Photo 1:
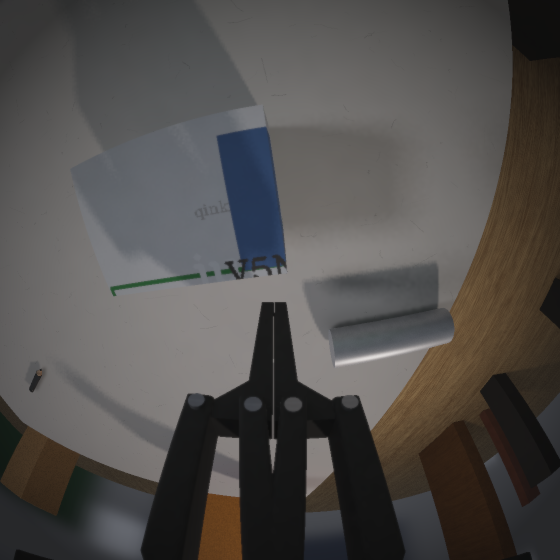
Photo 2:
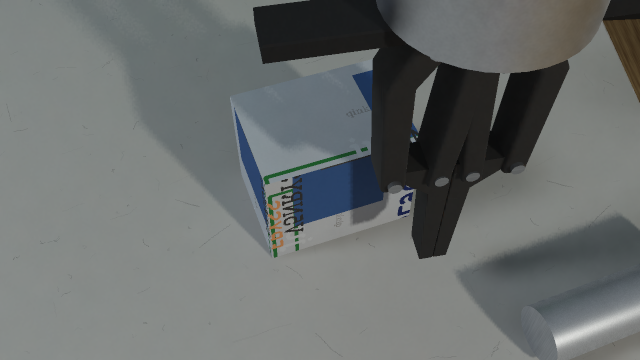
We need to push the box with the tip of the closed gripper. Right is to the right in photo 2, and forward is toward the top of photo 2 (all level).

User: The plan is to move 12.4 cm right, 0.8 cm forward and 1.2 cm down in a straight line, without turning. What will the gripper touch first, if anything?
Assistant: The solid steel rod
